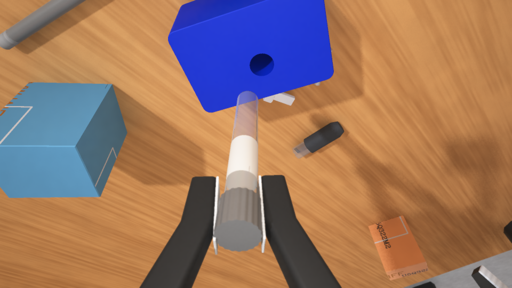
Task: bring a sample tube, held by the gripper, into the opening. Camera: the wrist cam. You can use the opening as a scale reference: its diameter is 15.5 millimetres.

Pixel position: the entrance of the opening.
[261, 65]
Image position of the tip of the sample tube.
[247, 99]
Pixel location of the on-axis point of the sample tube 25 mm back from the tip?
[246, 119]
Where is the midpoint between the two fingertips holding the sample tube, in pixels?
[238, 184]
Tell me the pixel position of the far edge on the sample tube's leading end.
[248, 108]
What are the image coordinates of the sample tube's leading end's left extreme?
[238, 100]
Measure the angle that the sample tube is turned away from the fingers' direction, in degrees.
12 degrees
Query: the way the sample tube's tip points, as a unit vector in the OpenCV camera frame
[0.00, -0.57, 0.82]
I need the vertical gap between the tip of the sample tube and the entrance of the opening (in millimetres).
19 mm
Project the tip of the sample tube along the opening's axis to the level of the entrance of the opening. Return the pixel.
[246, 83]
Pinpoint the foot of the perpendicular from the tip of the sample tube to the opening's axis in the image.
[264, 80]
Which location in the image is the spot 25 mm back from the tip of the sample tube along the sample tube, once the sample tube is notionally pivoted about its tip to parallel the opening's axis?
[249, 125]
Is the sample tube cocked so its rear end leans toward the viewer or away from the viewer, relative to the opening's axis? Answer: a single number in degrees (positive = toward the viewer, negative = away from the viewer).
8
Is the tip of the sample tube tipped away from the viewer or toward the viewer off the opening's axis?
away
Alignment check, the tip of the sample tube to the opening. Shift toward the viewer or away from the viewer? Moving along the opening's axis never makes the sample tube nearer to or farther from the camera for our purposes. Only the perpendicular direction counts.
toward
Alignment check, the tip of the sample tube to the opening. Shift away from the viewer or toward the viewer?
toward
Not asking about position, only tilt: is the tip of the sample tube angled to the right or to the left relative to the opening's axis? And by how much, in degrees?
right, 3 degrees
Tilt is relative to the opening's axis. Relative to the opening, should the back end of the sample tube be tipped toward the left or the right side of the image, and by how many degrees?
Toward the right side, 3 degrees
